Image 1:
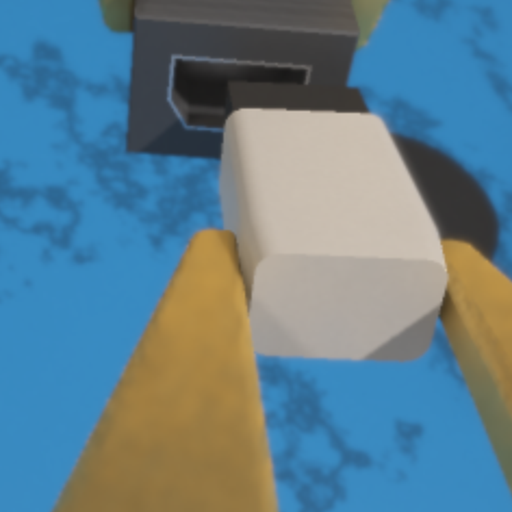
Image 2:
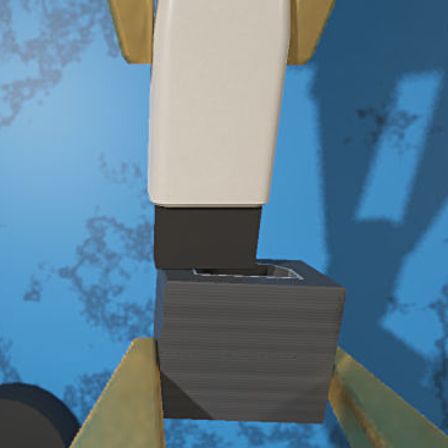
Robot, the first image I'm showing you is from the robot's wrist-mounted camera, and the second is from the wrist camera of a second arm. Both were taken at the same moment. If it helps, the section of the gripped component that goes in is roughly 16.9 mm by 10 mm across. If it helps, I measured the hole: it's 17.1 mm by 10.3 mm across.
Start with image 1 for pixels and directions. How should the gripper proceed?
Tilt the gripped component's rear end 3 degrees to the left and 7 degrees away from the viewer, pivoting on its tip. Shift the gripped component 6.5 mm to the left and 3.5 mm toward the viewer. Then guide it straight in.
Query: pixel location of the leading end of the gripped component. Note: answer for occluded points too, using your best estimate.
(287, 117)
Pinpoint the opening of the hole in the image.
(236, 97)
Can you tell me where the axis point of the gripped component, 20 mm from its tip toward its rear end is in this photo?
(310, 195)
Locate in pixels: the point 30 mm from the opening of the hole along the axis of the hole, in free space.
(245, 248)
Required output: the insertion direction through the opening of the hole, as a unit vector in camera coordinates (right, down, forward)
[0.07, -0.60, 0.79]
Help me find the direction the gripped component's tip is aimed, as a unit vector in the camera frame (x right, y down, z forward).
[0.03, -0.50, 0.87]
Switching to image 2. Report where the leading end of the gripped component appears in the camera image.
(200, 259)
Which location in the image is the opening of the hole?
(242, 269)
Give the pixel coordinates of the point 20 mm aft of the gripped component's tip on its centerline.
(209, 141)
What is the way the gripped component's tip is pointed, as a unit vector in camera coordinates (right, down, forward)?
[-0.01, 0.90, 0.44]
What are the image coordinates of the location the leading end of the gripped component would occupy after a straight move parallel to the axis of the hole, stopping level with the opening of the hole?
(200, 265)
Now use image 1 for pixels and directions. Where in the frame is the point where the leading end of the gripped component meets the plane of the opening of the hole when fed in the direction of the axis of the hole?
(287, 113)
